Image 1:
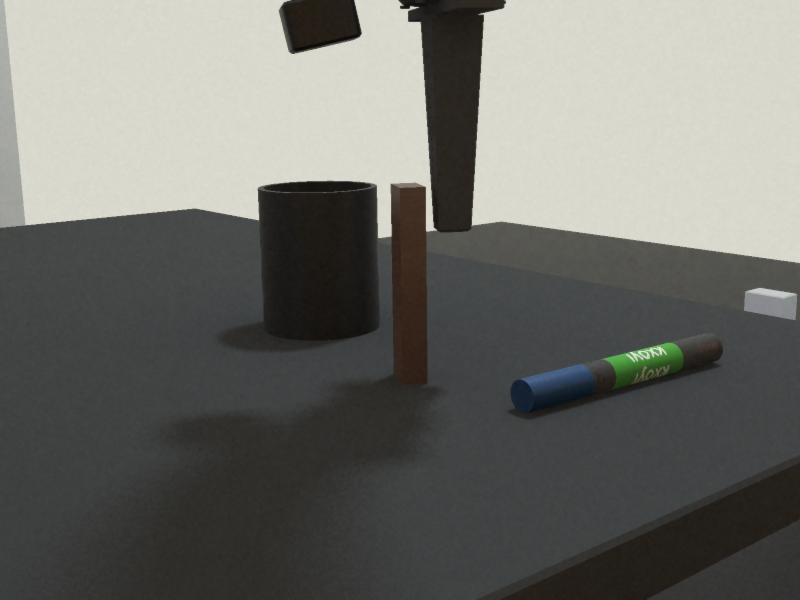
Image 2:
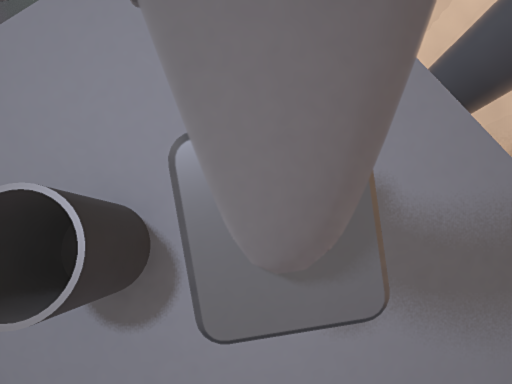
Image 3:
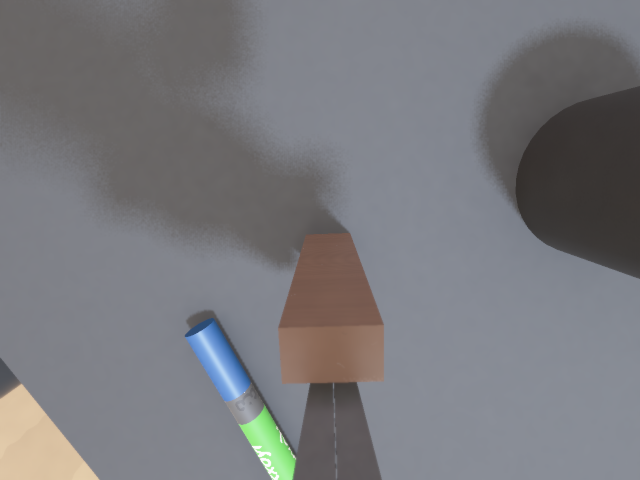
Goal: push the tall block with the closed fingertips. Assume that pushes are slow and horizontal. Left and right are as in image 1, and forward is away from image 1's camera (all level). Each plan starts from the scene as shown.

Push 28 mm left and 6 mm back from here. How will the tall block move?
It starts to tip over.

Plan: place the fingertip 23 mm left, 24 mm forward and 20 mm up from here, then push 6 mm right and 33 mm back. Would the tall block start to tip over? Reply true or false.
true
